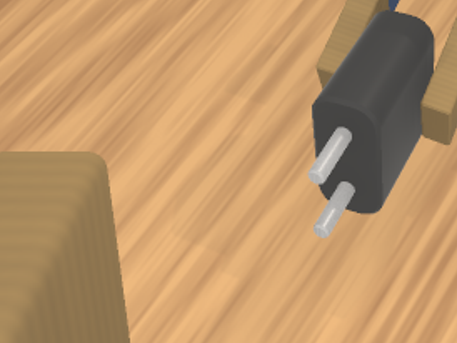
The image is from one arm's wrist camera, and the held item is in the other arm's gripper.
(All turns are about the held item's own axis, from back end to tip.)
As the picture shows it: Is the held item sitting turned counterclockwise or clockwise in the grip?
Counterclockwise
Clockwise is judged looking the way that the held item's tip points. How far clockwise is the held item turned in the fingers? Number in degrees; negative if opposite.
8
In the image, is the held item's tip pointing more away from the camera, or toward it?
Toward
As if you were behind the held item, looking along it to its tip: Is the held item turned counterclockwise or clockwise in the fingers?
Clockwise
